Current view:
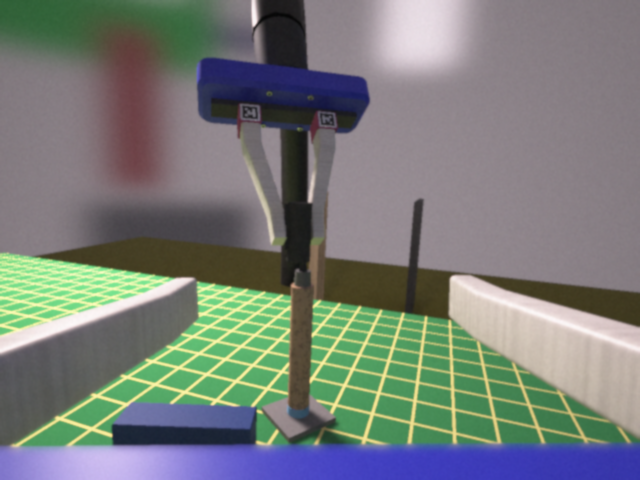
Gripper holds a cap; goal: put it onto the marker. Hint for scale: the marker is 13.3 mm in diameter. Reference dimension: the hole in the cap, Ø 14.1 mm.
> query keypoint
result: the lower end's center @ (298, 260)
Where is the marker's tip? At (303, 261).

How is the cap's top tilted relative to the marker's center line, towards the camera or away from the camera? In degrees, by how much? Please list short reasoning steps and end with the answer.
If it were straight, the cap would be seen about 77° from end-on
It's seen about 76° from end-on
Its top leans 77 - 76 = 1° towards the camera, so its lower end points away from the camera
Final answer: 1° towards

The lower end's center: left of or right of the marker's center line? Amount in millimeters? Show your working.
Lower end at (298, 260), marker at (303, 261)
Gap along the axis ≈ 0.8 mm
Pushed straight on, it lands at (298, 261)
Its miss has a component of 5.1 px left
Scale that way ≈ 1.32 px/mm
Offset = 5.1 / 1.32 = 3.9 mm
Final answer: 3.9 mm left

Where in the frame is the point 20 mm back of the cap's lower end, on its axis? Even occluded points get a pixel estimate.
(299, 234)

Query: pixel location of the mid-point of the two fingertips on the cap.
(297, 241)

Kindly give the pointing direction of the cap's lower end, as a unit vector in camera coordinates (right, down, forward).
[-0.04, 0.98, 0.18]

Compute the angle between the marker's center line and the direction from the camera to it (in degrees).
77
